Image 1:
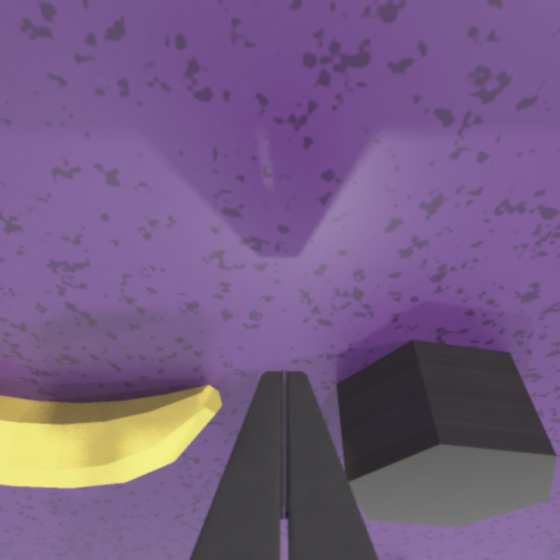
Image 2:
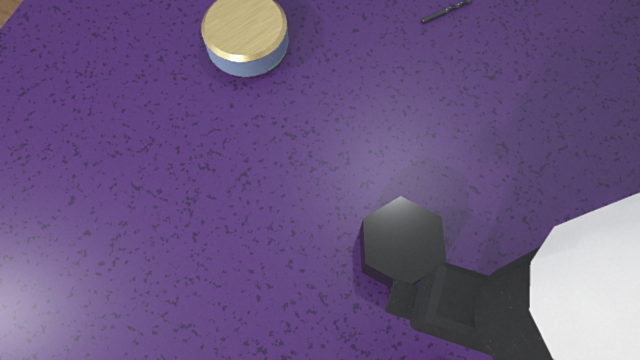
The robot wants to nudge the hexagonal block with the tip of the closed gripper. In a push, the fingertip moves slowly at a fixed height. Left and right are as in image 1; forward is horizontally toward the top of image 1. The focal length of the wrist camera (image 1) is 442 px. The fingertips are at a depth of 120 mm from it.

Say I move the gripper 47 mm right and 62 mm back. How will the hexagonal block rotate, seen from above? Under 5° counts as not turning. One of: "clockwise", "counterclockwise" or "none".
counterclockwise

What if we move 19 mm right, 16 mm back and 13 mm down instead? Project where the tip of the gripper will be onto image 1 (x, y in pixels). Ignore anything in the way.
(342, 368)

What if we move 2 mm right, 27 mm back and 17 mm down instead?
(291, 379)

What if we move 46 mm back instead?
(283, 452)
